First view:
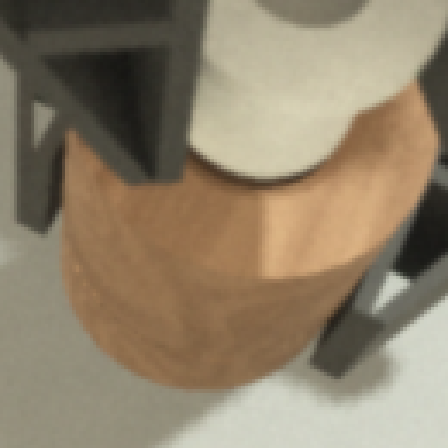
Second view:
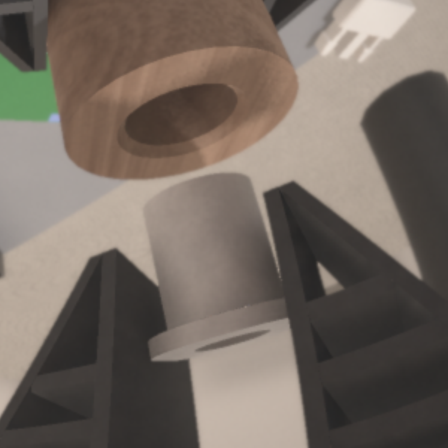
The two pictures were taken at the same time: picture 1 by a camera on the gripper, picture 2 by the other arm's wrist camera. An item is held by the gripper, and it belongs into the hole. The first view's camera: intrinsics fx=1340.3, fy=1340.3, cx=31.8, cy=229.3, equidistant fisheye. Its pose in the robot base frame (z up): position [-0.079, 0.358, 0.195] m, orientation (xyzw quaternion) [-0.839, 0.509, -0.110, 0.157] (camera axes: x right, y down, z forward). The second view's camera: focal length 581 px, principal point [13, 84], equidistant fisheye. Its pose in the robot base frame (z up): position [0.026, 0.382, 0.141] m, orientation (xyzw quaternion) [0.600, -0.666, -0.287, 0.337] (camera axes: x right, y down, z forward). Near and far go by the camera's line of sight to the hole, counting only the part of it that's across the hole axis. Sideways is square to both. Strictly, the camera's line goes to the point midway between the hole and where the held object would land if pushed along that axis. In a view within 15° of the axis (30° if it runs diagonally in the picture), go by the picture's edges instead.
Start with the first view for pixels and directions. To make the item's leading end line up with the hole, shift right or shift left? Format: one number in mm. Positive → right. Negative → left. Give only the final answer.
+0.1
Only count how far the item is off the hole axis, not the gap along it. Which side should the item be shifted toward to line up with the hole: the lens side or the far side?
the far side
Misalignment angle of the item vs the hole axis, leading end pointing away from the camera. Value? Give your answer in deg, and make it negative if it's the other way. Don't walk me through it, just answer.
0
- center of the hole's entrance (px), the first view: [258, 99]
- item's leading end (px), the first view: [260, 89]
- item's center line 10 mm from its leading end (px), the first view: [286, 20]
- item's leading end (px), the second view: [197, 199]
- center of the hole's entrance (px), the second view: [184, 124]
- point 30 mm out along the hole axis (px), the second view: [251, 384]
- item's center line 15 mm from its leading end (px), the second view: [229, 325]
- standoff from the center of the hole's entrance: 8.1 mm
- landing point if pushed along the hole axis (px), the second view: [180, 138]
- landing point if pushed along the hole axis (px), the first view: [243, 136]
